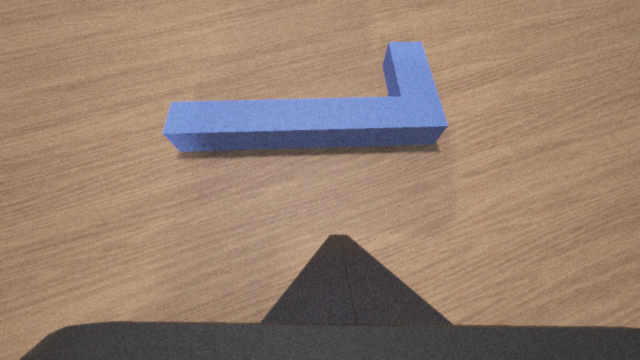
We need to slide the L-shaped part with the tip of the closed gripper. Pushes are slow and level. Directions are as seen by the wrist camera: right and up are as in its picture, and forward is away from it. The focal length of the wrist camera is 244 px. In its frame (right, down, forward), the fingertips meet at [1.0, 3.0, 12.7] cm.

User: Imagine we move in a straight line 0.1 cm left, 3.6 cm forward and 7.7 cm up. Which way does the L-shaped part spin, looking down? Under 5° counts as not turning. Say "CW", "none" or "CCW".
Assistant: none

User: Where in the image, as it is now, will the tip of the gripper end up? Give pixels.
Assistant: [333, 108]

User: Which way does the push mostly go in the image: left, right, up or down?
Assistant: up

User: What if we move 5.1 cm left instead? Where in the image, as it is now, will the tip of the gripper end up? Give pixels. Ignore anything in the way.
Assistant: [239, 237]

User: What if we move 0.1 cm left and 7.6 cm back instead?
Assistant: [358, 320]
